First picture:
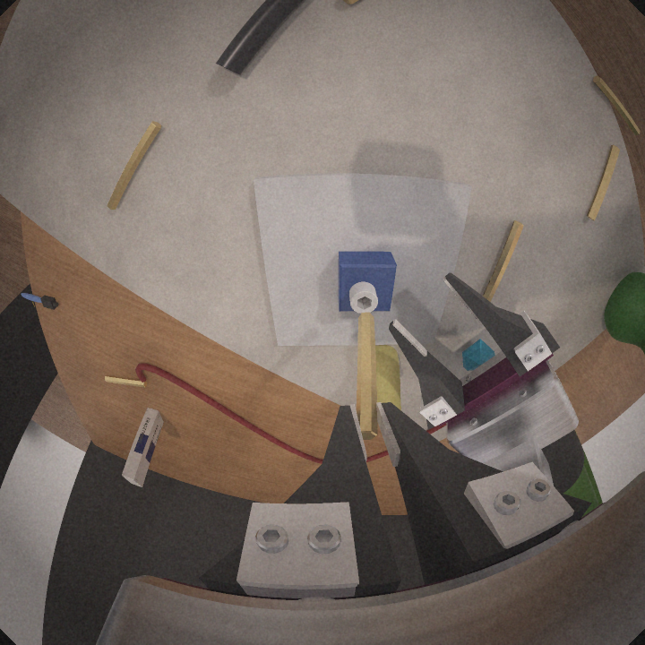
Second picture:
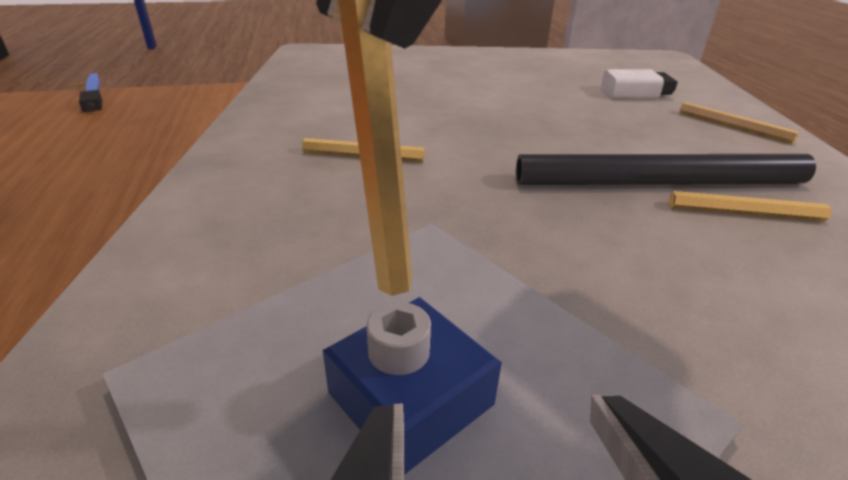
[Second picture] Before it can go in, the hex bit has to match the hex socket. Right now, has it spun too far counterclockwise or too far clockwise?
clockwise
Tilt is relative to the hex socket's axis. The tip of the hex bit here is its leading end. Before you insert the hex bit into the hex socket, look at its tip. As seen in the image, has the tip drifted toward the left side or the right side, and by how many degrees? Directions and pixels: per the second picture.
The right side, 5 degrees
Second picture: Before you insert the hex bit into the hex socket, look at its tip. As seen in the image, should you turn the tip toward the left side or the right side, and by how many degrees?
The left side, 5 degrees
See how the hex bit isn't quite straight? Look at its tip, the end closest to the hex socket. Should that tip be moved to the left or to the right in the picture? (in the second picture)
Left
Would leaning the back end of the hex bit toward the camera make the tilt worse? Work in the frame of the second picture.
No
